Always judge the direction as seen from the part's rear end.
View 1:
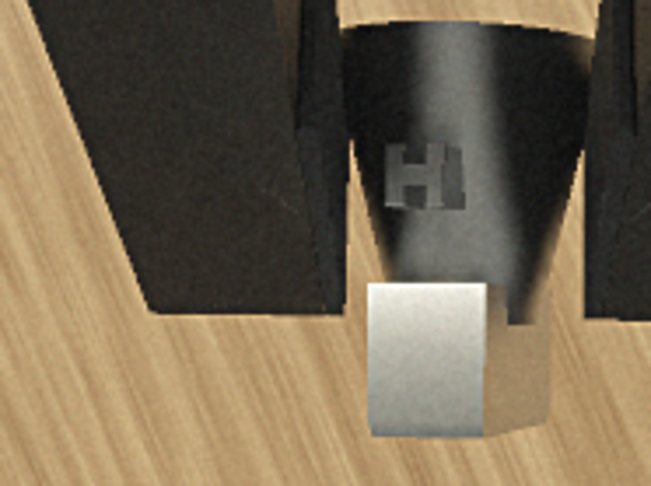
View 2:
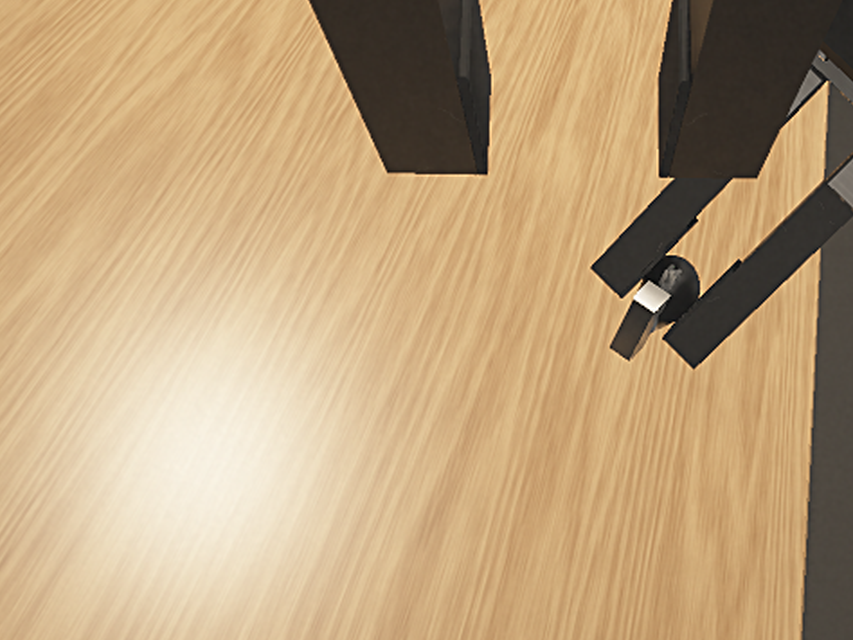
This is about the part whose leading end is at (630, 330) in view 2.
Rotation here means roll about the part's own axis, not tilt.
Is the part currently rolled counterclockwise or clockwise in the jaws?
Clockwise
